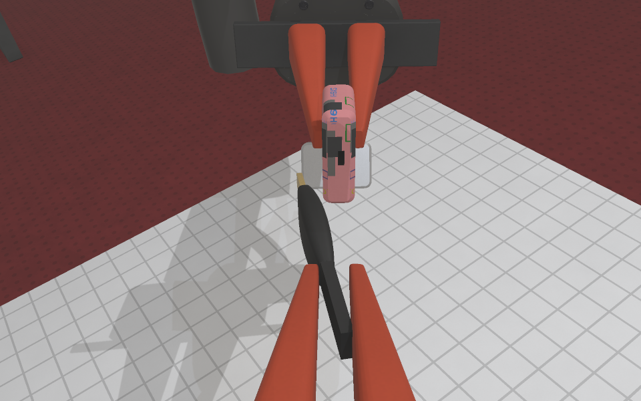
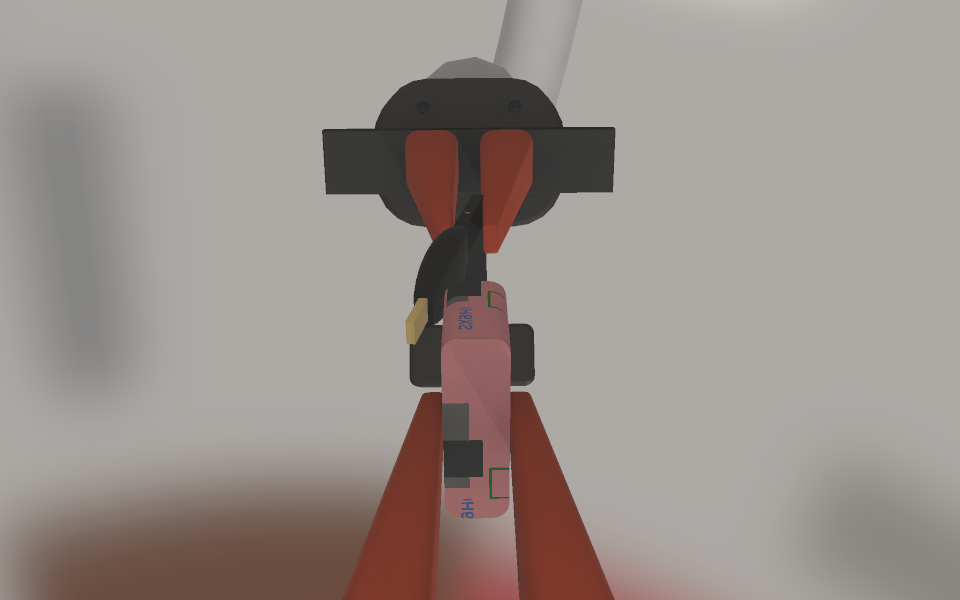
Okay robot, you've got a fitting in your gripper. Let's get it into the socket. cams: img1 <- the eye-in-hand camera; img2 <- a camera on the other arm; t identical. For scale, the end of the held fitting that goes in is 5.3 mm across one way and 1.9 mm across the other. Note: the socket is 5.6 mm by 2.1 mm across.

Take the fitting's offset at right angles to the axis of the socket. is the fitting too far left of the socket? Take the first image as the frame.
yes
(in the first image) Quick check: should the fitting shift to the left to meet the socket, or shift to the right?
It should shift to the right.
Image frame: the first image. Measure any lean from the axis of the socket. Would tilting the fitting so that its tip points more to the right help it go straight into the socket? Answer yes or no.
yes
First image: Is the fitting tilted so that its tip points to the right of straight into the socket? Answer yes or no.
no
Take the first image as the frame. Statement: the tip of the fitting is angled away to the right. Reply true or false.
false
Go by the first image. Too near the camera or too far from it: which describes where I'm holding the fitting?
Too far from it.
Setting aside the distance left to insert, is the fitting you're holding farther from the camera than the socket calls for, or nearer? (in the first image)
Farther
